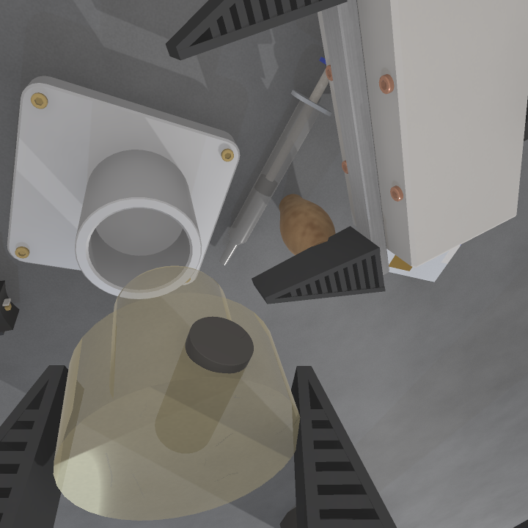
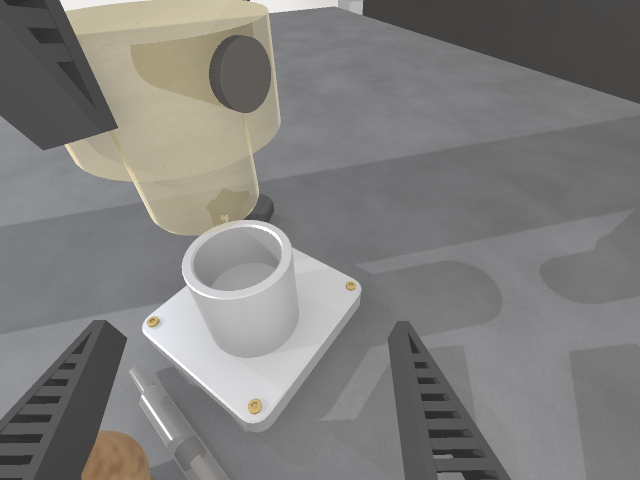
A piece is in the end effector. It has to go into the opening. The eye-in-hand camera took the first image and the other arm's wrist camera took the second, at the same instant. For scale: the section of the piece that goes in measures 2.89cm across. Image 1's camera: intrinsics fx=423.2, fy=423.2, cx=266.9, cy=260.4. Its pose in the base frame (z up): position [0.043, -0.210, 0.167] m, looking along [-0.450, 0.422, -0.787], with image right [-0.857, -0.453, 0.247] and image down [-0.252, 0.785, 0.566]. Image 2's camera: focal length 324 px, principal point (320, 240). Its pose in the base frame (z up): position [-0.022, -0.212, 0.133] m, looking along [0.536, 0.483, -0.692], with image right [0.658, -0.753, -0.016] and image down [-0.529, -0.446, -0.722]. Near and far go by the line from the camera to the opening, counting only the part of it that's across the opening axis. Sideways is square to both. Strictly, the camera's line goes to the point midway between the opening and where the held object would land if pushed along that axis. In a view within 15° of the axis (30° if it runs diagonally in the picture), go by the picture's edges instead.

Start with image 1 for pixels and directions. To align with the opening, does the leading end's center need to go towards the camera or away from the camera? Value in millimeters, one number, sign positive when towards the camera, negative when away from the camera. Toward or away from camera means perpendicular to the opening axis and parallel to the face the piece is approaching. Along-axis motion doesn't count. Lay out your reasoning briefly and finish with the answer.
Image 1: leading end at (171, 307), opening at (140, 252)
Image 2: leading end at (207, 201), opening at (237, 254)
Let g be the gap along the axis, d the offset away from image 1's camera, and s the offset to the right in image 1
s ≈ 7.5 mm
In image 1 it looks 14.7 mm out along the axis: 0.55 g + 0.83 d - 0.04 s = 14.7
In image 2 it looks -4.1 mm across the axis (right is positive): -0.77 d - 0.64 s = -4.1
Solving: g = 28.6 mm, d = -0.9 mm
=> -0.9
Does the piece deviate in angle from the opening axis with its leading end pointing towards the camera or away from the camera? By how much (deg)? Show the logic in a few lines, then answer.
Leading end at (171, 307)
30 mm back along its center line: (181, 402)
If it were straight, that would be at (181, 401)
The difference has a component of 0.9 px away from the camera
At about 3.04 px/mm, that's 0.9 / 3.04 = 0.3 mm
Its tail end leans asin(0.3 / 30) = 1° that way, so its leading end points towards the camera
=> Towards, 1 deg
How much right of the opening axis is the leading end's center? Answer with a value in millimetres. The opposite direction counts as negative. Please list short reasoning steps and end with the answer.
Leading end at (171, 307), opening at (140, 252)
Gap along the axis ≈ 28.6 mm
Pushed straight in, it lands at (165, 249)
Its miss has a component of 24.7 px right
Scale that way ≈ 3.27 px/mm
Offset = 24.7 / 3.27 = 7.6 mm
=> 7.6
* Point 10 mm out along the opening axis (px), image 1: (141, 271)
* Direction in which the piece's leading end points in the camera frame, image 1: [-0.24, -0.57, 0.78]
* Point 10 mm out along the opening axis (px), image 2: (232, 233)
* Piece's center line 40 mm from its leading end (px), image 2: (151, 32)
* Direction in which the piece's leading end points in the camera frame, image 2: [0.03, 0.72, 0.69]
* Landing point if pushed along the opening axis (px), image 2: (229, 270)
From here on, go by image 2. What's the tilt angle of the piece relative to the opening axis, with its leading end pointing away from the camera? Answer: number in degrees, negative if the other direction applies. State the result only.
0
